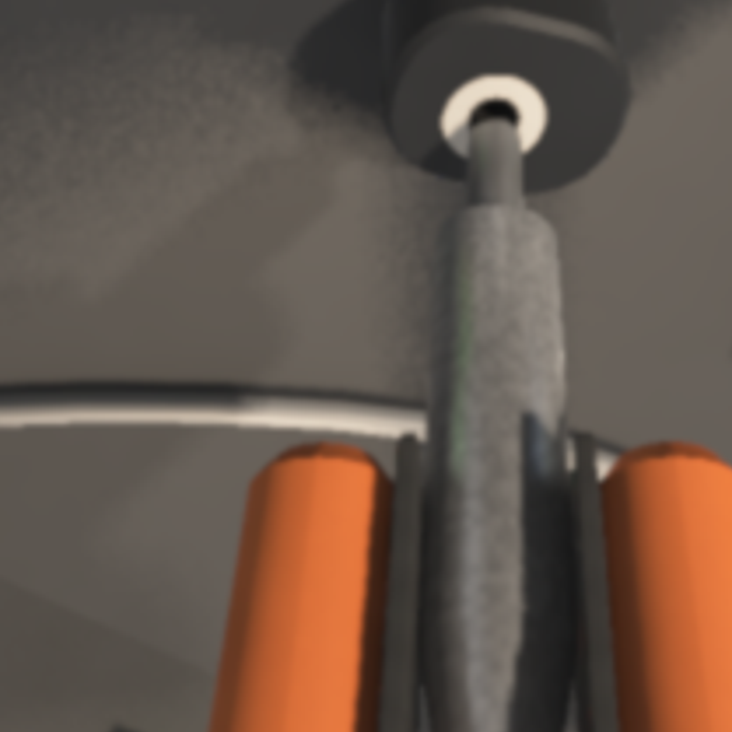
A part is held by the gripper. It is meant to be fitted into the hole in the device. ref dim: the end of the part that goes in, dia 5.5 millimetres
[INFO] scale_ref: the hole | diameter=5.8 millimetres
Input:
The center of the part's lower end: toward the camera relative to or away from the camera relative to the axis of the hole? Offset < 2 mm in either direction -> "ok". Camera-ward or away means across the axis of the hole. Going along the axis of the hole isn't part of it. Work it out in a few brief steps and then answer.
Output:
Tip at [494, 130], hole at [494, 119]
Gap along the axis ≈ 0.6 mm
Pushed straight in, it lands at [494, 125]
Its miss has a component of 5.9 px away from the camera
Scale that way ≈ 7.84 px/mm
Offset = 5.9 / 7.84 = 0.8 mm
So: ok

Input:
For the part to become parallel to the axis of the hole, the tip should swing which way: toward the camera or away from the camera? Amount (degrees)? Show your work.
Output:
Tip at [494, 130]
30 mm back along its center line: [496, 499]
If it were straight, that would be at [533, 443]
The difference has a component of 61.0 px away from the camera
At about 9.61 px/mm, that's 61.0 / 9.61 = 6.3 mm
Its back end leans asin(6.3 / 30) = 12° that way, so its tip points toward the camera
So: away, 12°

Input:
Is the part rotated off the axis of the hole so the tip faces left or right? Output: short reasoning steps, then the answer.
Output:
Tip at [494, 130]
30 mm back along its center line: [496, 499]
If it were straight, that would be at [533, 443]
The difference has a component of 44.0 px left
At about 12.9 px/mm, that's 44.0 / 12.9 = 3.4 mm
Its back end leans asin(3.4 / 30) = 7° that way, so its tip points right
So: right
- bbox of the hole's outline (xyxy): [467, 96, 521, 142]
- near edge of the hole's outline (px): [491, 97]
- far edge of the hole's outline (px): [496, 141]
